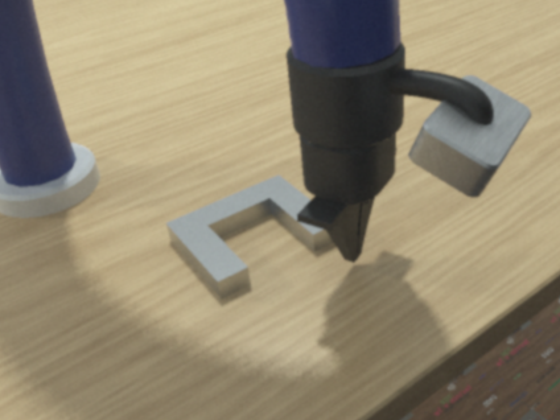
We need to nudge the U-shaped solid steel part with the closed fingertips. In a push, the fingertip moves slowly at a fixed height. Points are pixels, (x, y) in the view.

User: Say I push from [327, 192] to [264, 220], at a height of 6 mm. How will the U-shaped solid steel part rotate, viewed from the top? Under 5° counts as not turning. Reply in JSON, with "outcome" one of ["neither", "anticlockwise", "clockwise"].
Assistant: {"outcome": "neither"}
